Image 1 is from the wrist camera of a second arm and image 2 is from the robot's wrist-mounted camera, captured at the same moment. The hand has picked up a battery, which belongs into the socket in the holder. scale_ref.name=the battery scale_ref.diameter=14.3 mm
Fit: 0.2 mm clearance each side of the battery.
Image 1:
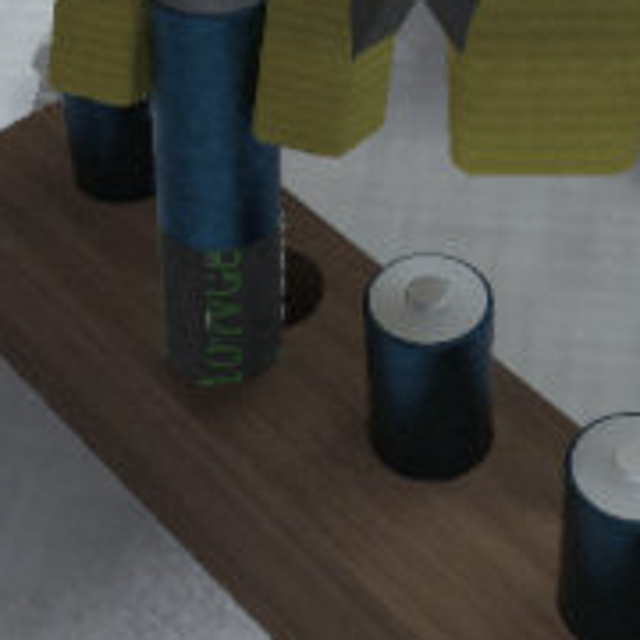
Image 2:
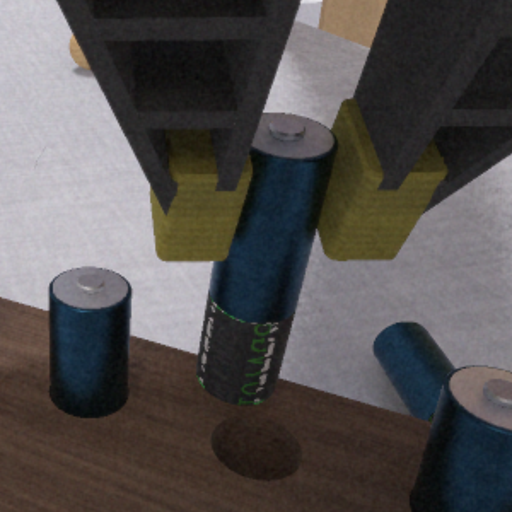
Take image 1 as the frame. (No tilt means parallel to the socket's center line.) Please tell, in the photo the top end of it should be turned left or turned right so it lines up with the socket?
left
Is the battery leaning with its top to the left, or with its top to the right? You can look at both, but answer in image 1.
Top to the right
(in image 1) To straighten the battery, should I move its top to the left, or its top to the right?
Top to the left
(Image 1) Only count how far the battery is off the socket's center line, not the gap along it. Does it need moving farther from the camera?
Yes.
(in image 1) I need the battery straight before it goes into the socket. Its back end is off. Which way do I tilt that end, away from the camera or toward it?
Toward the camera.
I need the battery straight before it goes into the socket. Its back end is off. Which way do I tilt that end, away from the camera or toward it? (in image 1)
Toward the camera.
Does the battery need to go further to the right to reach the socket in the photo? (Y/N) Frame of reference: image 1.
Y
